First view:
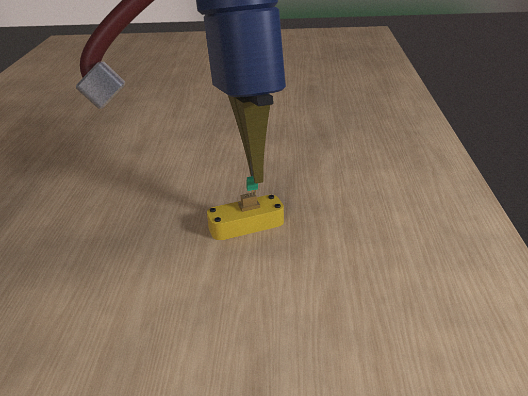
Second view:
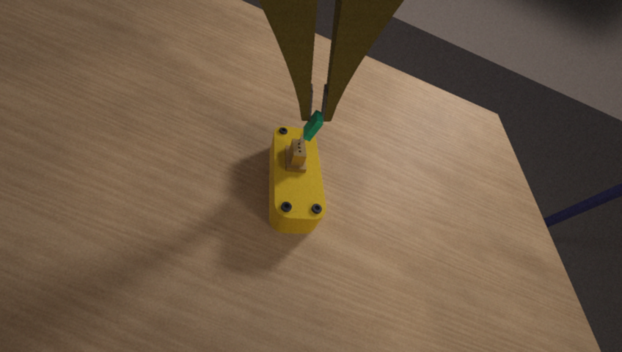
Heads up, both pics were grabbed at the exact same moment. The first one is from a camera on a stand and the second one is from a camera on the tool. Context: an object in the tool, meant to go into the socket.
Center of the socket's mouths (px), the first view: [248, 195]
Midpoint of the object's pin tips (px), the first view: [251, 194]
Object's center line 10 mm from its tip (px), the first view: [252, 186]
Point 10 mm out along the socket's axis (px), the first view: [247, 185]
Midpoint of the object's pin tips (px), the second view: [299, 143]
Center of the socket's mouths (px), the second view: [299, 147]
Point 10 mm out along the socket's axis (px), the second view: [304, 133]
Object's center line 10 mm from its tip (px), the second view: [309, 130]
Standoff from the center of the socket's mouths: 0 mm
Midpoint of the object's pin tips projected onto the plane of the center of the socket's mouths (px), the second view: [299, 143]
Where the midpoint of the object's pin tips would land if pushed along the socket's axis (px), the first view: [251, 195]

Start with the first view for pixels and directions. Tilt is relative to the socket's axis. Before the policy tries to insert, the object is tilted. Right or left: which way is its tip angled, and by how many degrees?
Left, 3 degrees

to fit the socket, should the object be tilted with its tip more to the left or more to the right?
right

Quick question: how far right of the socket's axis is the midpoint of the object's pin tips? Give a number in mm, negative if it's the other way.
3

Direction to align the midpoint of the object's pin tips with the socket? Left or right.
Left

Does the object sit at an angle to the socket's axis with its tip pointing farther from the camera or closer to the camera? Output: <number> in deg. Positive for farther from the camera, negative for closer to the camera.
14

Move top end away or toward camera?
away

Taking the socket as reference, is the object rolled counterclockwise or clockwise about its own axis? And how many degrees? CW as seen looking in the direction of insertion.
Hard to tell from this view: somewhere between 28 deg clockwise and 1 deg counterclockwise. A closer look or another angle would help.

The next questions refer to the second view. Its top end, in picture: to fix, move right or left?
left

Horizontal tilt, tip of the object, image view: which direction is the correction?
Right
